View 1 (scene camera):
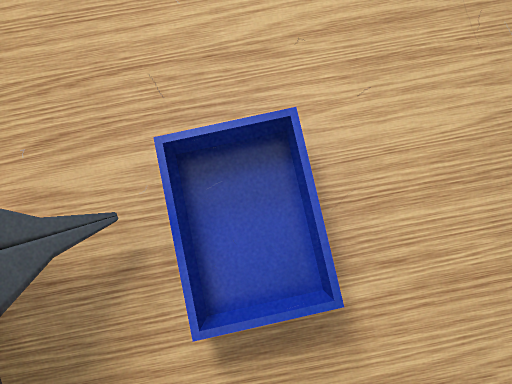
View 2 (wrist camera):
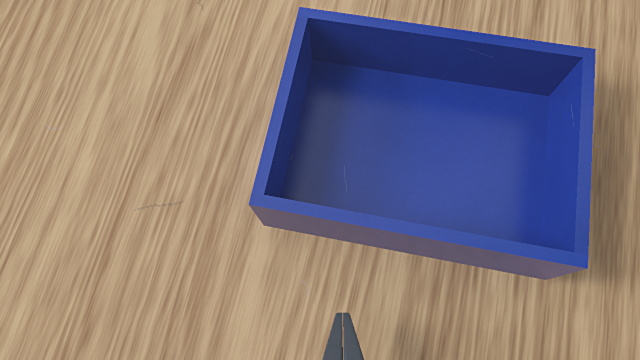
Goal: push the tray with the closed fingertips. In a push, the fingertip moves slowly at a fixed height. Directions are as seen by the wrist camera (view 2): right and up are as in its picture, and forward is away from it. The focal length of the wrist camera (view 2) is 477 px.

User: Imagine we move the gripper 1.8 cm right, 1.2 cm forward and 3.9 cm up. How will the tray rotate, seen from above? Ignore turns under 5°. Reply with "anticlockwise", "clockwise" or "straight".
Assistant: straight

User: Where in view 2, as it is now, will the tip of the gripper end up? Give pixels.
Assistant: [398, 186]

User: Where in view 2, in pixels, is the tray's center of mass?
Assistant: [419, 146]
